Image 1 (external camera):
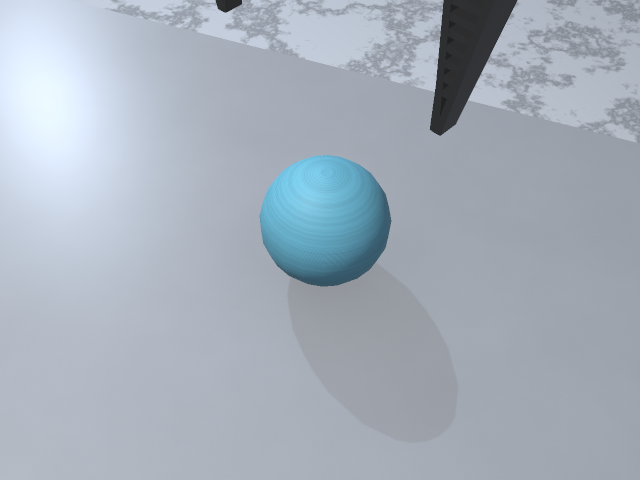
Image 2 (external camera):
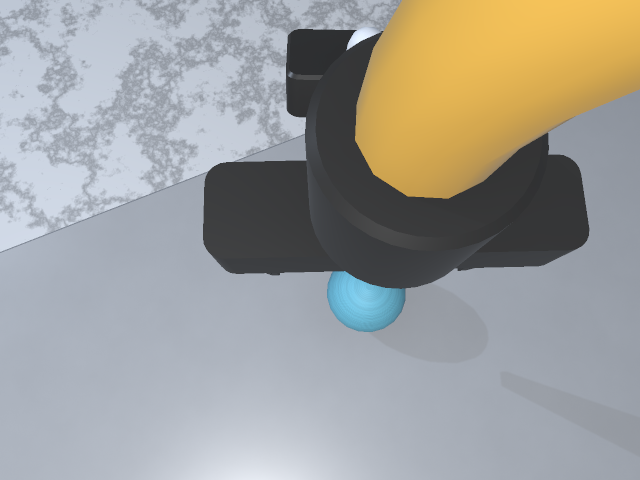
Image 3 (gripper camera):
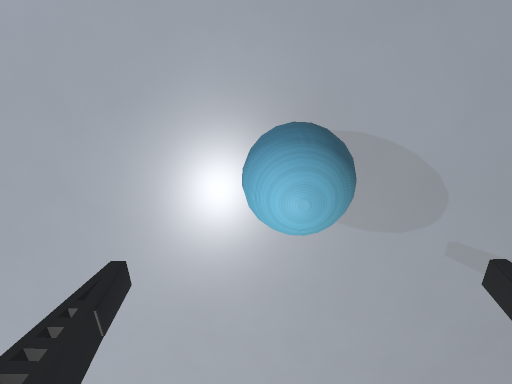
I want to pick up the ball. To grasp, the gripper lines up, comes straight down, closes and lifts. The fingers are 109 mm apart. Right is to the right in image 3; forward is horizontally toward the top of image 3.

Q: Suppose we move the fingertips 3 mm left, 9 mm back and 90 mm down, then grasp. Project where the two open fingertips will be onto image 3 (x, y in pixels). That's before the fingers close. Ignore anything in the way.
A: (185, 183) and (381, 180)

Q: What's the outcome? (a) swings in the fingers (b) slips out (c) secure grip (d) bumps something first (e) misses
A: c
